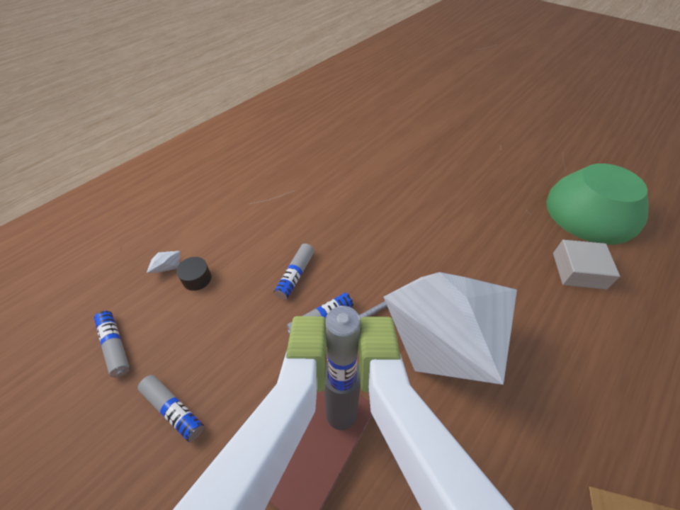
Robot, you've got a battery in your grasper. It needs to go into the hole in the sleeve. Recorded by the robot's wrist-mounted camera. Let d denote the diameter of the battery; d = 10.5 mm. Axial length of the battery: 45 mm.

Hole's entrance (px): [342, 374]
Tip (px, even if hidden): [342, 377]
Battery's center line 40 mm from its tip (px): [342, 326]
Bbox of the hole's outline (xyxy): [327, 359, 357, 389]
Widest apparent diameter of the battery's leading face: 26 px
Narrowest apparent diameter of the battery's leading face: 25 px
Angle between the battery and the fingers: 68°
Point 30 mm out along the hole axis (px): [343, 341]
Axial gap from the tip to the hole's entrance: 6.2 mm
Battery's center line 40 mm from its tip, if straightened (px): [343, 329]
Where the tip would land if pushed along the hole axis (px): [341, 383]
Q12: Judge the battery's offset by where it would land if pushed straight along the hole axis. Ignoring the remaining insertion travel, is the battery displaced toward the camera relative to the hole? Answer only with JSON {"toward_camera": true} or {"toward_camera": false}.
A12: {"toward_camera": true}
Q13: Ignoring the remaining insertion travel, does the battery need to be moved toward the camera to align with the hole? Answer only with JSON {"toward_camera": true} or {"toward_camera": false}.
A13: {"toward_camera": false}
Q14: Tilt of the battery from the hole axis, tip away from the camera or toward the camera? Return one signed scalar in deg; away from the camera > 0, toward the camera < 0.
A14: -1
